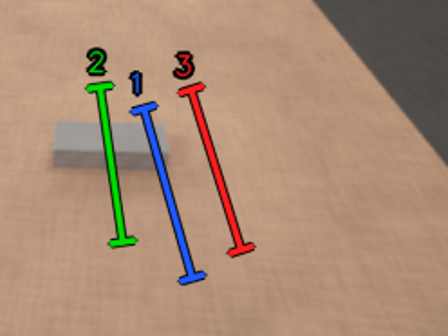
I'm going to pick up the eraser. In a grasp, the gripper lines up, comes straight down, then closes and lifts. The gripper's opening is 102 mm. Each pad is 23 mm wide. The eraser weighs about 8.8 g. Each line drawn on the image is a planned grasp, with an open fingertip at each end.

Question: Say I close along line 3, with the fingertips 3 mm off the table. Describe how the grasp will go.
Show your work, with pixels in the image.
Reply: Open fingertips: (241, 249) and (191, 89)
Way in: clear.
Between the pads: nothing. They close 9 mm to the side of it.
Answer: The fingers miss it, and close on air.
